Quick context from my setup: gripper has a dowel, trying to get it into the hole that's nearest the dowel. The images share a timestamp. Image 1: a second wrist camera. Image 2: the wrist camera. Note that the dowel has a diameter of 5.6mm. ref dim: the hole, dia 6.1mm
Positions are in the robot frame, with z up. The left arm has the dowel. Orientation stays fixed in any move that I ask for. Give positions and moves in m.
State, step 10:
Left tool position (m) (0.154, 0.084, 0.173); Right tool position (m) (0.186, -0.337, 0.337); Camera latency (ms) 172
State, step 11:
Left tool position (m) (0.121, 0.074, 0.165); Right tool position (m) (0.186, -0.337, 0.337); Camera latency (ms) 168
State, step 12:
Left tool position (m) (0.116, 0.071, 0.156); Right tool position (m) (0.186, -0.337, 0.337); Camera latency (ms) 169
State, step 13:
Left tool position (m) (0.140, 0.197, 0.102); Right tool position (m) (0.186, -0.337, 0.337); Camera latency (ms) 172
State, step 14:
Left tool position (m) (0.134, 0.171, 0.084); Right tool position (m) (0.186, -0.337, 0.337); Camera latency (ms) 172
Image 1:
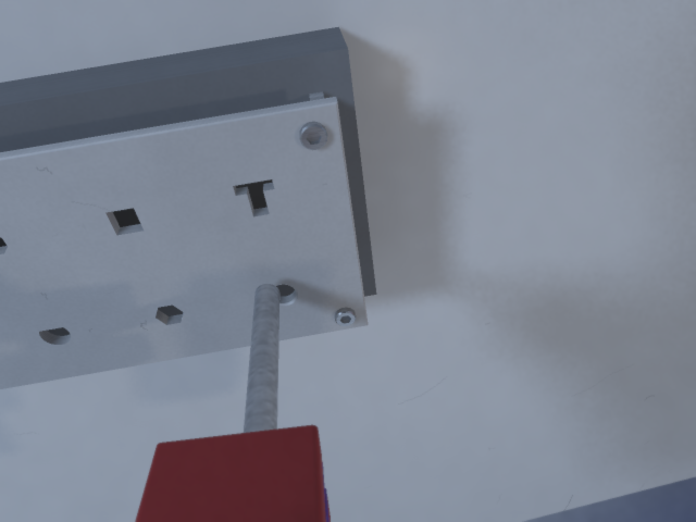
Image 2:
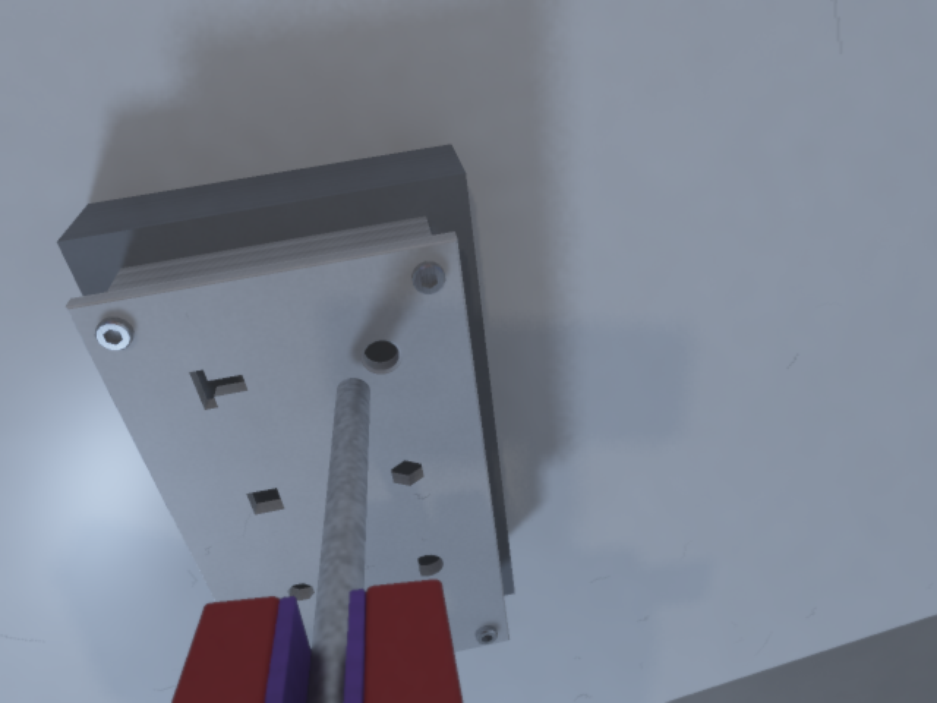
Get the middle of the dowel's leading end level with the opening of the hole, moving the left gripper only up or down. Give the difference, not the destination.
(0.000, 0.000, -0.004)
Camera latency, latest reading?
172 ms
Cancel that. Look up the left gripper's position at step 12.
(0.116, 0.071, 0.156)
